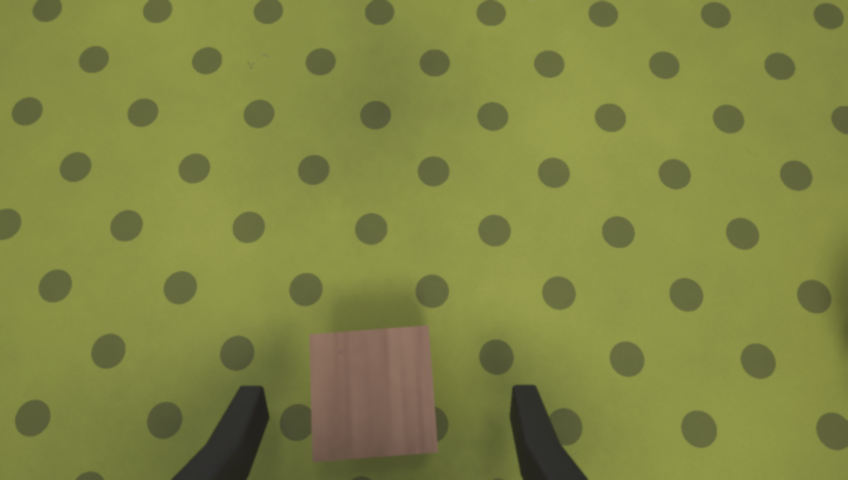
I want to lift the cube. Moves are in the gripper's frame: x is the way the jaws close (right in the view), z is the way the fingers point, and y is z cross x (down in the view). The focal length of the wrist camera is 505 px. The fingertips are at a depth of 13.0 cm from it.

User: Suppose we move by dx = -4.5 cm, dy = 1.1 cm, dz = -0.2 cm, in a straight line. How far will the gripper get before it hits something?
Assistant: About 2.1 cm

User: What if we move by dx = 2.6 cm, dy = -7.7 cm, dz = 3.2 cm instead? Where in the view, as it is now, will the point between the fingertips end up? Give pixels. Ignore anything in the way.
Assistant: (493, 71)
